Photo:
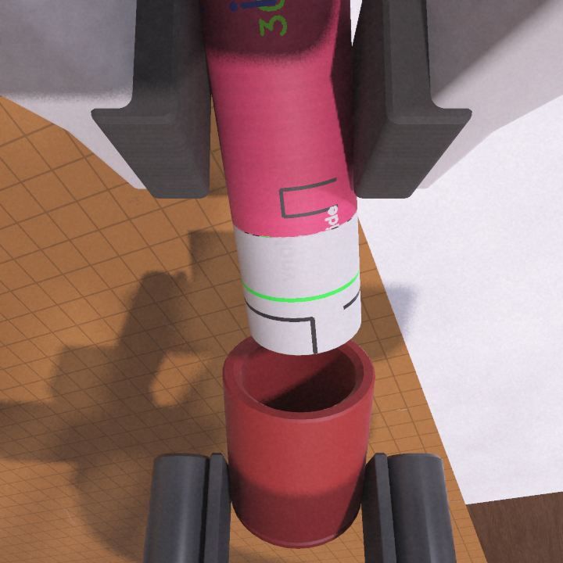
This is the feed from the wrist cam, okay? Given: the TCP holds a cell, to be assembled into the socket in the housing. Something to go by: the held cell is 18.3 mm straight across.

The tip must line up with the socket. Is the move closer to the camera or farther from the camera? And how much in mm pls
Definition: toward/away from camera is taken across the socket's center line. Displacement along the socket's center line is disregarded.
farther, 2.5 mm
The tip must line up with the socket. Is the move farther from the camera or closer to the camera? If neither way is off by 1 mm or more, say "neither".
farther
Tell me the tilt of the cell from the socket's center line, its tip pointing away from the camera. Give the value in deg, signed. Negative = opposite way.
1
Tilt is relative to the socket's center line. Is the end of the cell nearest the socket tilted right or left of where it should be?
right
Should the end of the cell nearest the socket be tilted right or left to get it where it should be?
left
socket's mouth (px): (298, 366)
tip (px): (305, 322)
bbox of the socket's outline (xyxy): [240, 333, 357, 406]
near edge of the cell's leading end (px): (304, 357)
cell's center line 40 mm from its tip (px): (279, 61)
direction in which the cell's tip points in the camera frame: [0.10, 0.87, 0.49]
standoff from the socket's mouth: 11.1 mm
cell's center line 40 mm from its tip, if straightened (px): (311, 59)
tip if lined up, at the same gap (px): (299, 314)
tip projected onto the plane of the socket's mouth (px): (303, 375)
